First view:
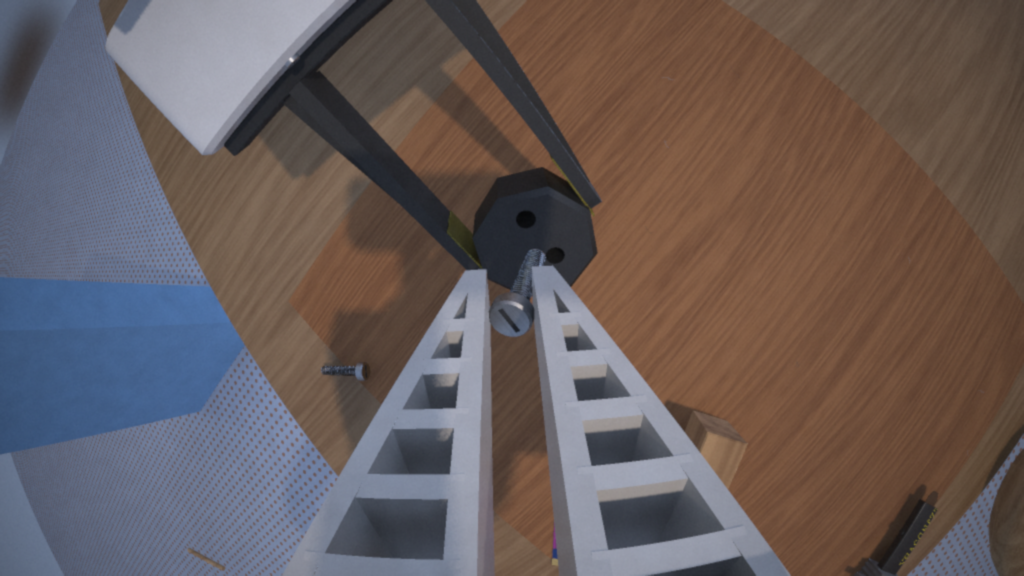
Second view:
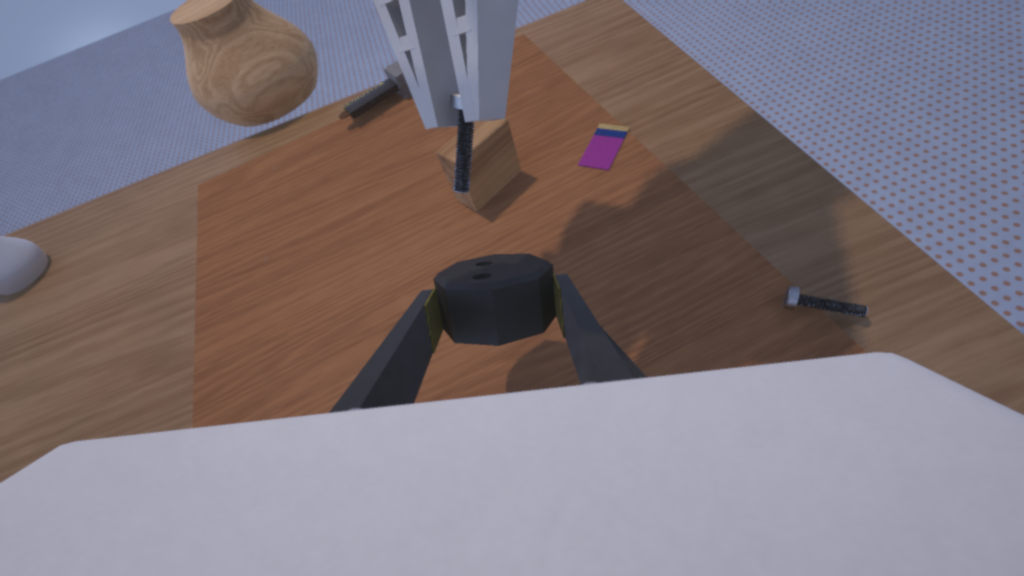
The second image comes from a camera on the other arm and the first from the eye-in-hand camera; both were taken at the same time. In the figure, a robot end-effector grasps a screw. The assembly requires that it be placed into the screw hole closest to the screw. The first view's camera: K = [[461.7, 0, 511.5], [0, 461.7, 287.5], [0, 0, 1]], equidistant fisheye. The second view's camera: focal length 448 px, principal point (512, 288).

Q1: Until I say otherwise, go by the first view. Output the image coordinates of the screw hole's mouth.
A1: (525, 219)
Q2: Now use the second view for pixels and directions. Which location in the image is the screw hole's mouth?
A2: (481, 276)
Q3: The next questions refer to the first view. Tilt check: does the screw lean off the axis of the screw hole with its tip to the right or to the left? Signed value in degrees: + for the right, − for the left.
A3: 16.3
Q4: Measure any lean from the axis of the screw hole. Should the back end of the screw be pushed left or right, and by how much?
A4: Right, 16.3°
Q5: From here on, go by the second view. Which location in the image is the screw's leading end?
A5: (461, 191)
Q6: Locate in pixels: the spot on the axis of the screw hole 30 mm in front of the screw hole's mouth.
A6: (468, 180)
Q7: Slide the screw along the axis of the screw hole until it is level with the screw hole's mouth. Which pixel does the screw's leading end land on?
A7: (474, 278)
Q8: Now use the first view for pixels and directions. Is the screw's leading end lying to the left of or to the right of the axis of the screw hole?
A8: right
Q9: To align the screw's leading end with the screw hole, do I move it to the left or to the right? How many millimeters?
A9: 1.4 mm left
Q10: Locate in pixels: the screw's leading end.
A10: (536, 256)
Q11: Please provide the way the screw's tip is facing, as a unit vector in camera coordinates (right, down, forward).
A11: [0.25, -0.55, 0.80]
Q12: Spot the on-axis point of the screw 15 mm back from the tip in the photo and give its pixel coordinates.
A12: (522, 289)
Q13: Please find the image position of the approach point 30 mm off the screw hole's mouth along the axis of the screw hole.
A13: (532, 271)
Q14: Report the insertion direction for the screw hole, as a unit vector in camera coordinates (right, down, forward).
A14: [-0.03, -0.56, 0.83]
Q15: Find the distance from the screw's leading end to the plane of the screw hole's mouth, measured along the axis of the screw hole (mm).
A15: 27.4
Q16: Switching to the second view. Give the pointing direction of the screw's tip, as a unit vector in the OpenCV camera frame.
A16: [-0.12, 0.89, 0.45]
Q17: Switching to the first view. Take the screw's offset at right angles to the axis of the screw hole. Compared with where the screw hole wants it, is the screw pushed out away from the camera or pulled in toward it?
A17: Pulled in
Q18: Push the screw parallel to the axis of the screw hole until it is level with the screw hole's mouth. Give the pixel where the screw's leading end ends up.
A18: (529, 211)
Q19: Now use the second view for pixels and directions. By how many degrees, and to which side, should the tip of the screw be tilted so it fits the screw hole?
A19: 12.5° to the right
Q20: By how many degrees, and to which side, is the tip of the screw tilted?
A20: 12.5° to the left
